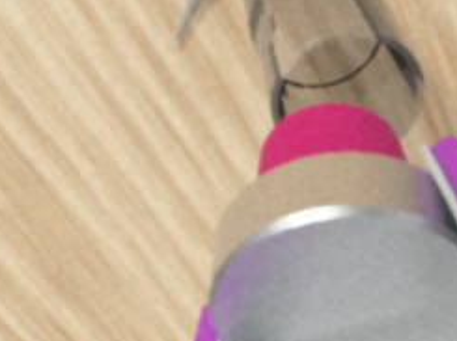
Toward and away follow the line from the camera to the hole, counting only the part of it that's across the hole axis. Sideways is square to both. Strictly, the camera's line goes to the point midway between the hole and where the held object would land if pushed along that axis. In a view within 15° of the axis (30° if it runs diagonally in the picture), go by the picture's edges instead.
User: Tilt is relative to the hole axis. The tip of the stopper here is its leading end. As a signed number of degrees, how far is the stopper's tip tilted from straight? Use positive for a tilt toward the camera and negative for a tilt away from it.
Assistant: +2°
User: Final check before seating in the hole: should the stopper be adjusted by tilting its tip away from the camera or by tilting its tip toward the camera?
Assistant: It should be adjusted by tilting its tip 2° away from the camera.
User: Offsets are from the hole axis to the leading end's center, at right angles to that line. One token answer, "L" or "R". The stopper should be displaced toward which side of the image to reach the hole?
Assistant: R
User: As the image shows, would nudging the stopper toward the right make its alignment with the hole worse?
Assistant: No
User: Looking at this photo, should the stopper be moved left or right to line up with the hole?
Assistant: It should be moved right.
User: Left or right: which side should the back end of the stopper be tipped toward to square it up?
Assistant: Right
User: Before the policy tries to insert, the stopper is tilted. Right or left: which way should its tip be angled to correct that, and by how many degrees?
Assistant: Left, 6 degrees
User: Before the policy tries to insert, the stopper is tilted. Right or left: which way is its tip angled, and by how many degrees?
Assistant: Right, 6 degrees
